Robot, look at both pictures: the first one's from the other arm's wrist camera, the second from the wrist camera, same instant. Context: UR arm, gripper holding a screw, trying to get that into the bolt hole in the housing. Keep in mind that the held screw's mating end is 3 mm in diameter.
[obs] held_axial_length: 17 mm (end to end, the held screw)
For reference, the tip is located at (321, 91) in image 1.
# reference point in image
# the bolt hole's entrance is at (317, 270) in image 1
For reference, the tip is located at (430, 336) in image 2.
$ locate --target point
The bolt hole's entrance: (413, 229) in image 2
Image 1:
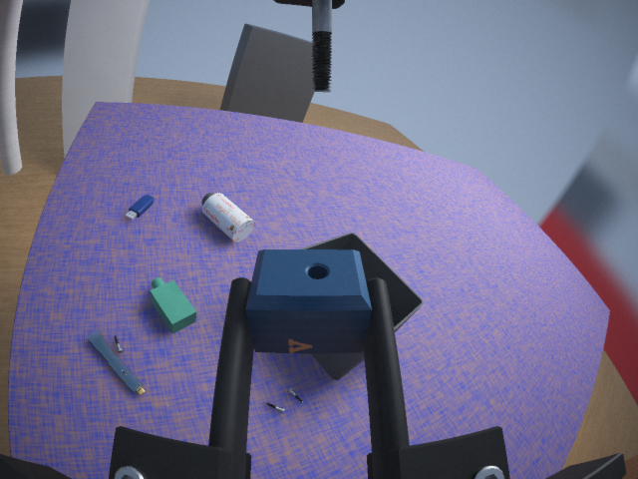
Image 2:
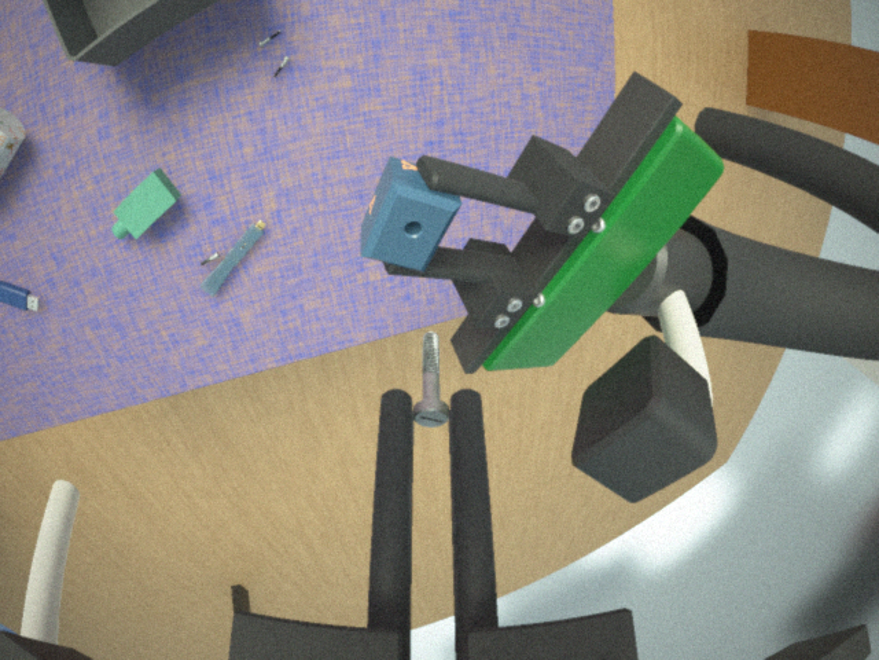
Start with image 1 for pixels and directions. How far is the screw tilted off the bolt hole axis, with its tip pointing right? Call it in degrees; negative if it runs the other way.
1
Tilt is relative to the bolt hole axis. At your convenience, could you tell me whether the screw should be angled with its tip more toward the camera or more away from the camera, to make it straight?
Away
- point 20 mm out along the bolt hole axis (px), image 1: (320, 176)
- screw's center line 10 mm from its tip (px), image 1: (321, 27)
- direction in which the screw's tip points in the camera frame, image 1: [0.00, 0.90, 0.44]
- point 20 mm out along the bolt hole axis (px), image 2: (422, 285)
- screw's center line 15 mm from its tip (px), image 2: (431, 406)
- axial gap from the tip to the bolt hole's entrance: 33.7 mm
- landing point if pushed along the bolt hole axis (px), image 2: (413, 229)
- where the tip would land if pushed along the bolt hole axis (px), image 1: (317, 270)
